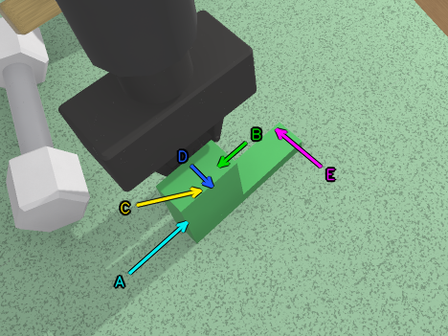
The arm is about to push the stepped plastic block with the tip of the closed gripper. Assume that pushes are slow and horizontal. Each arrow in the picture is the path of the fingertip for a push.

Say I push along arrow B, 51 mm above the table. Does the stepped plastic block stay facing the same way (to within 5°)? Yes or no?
Yes
